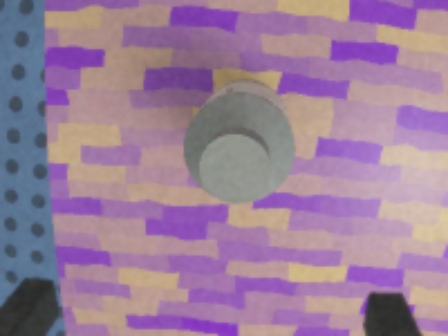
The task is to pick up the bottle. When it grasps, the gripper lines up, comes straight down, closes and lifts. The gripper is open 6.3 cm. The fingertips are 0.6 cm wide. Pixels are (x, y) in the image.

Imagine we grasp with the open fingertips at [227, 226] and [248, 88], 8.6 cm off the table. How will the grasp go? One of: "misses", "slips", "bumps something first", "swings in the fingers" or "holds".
holds
